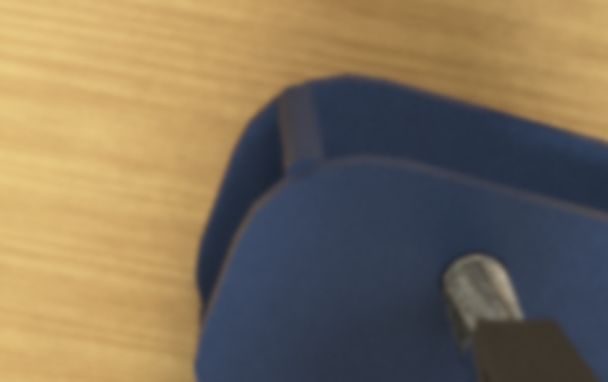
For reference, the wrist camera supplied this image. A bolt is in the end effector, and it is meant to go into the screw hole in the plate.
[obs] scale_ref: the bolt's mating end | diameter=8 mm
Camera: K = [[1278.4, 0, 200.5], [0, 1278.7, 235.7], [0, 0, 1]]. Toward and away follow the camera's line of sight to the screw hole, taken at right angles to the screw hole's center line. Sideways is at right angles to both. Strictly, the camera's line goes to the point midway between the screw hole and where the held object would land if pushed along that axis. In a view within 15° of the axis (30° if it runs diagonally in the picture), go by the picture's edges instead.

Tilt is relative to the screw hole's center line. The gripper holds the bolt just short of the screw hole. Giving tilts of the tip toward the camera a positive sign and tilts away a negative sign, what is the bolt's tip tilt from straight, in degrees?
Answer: -8°
